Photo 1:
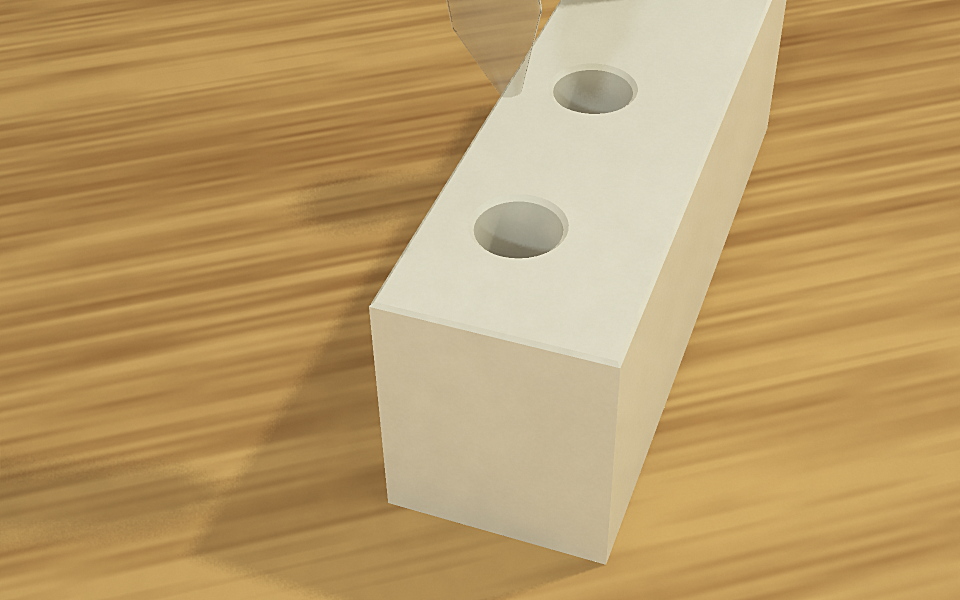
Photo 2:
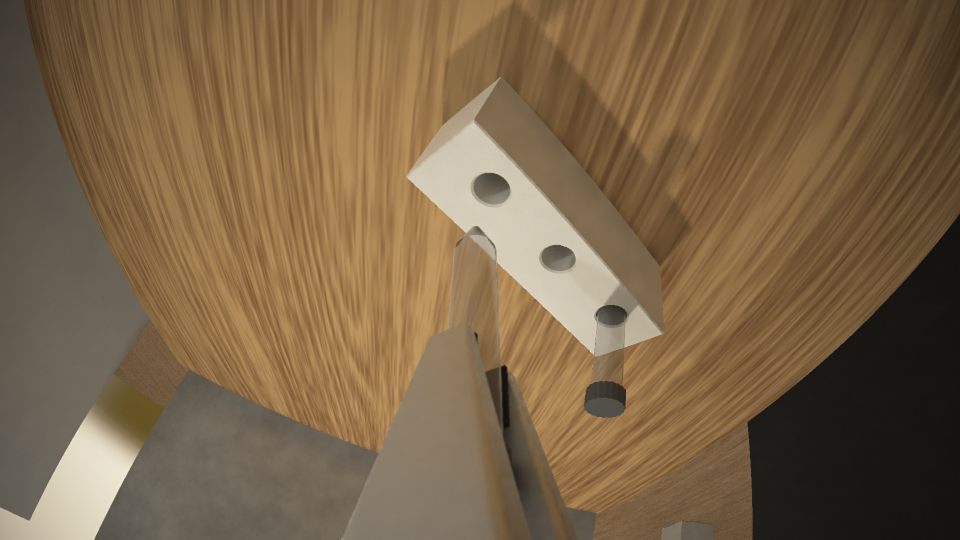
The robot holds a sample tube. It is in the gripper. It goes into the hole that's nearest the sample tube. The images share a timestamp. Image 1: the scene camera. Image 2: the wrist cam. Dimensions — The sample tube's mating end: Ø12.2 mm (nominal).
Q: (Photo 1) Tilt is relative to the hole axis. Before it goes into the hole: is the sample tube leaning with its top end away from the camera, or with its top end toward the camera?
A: away
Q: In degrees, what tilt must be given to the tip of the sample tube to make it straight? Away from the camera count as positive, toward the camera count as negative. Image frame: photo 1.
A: +11°
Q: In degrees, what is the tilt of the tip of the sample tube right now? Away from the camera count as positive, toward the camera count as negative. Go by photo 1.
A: -11°
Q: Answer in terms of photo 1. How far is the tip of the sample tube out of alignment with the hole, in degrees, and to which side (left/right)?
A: 10 degrees, right
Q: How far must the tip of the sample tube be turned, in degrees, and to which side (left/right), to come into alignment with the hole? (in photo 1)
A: 10 degrees, left
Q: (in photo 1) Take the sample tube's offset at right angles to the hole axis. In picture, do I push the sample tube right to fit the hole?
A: Yes
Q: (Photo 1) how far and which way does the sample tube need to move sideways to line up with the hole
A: 1.1 mm right
